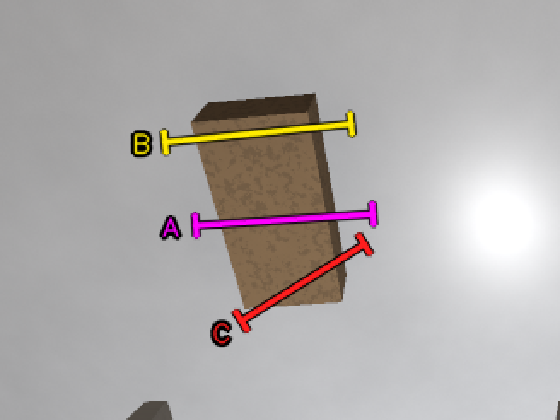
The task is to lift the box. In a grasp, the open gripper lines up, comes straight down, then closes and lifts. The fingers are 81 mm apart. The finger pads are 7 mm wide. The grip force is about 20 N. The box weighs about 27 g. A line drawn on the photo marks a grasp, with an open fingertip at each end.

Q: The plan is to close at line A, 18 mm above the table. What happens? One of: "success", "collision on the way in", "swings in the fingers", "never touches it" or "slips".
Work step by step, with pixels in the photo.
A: Open fingertips: (195, 225) and (372, 214)
Way in: clear.
The fingers overlap it by 6 mm from their tips.
Width at the pads: 47 mm
Once gripped, the pads press on it head-on.
Weight: about 27 g
Center of mass: (277, 207), 4 mm horizontally from the middle of where it's gripped
The pads can hold that.
Answer: success
